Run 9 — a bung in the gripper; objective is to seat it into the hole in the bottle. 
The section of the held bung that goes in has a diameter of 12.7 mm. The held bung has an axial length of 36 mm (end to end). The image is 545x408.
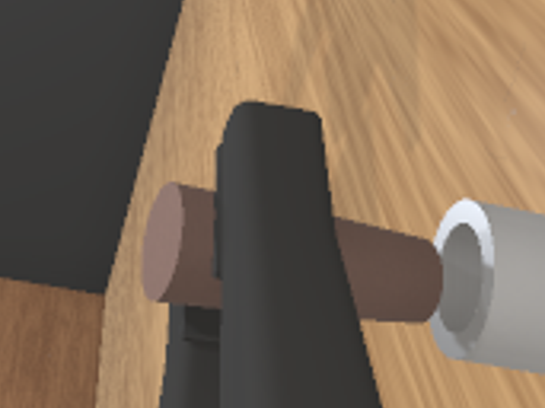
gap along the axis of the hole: 4 mm
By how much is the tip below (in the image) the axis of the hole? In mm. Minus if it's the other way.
+1
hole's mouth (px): (458, 277)
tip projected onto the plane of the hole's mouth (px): (446, 285)
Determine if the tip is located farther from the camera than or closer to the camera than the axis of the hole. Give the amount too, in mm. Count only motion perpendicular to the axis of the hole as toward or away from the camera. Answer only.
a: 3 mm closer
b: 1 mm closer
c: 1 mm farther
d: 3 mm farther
d
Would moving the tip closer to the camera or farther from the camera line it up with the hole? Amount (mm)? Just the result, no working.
closer, 3 mm
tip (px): (419, 280)
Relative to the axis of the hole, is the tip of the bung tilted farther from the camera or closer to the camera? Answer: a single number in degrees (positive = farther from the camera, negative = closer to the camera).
+11.1
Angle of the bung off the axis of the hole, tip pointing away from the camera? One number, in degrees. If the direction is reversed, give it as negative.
+11.1
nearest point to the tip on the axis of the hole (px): (430, 271)
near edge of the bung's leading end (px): (443, 284)
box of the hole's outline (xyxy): [436, 222, 482, 333]
